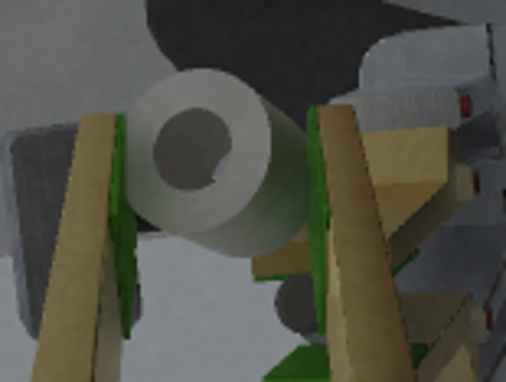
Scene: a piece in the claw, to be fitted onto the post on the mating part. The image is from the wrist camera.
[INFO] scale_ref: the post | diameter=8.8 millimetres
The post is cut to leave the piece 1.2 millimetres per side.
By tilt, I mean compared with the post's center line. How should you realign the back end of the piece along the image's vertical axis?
Tilt it down
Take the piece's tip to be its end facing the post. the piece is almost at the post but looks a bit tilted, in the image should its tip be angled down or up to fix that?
its tip should be angled up.
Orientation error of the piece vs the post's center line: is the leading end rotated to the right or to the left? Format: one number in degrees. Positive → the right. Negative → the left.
+11
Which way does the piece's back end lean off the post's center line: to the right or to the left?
Left
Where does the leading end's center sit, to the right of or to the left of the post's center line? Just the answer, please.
Left
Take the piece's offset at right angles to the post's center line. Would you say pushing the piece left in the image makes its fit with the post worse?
Yes
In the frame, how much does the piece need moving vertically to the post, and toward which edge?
17.1 mm, toward the bottom edge
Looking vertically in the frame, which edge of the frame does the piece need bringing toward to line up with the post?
The bottom edge
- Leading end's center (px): (247, 182)
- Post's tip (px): (303, 303)
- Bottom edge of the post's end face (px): (303, 324)
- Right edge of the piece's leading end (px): (320, 177)
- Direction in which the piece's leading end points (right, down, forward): [0.41, 0.30, 0.86]
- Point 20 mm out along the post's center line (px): (282, 302)
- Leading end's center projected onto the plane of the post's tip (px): (251, 184)
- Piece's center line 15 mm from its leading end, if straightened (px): (227, 170)
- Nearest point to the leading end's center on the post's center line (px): (300, 303)
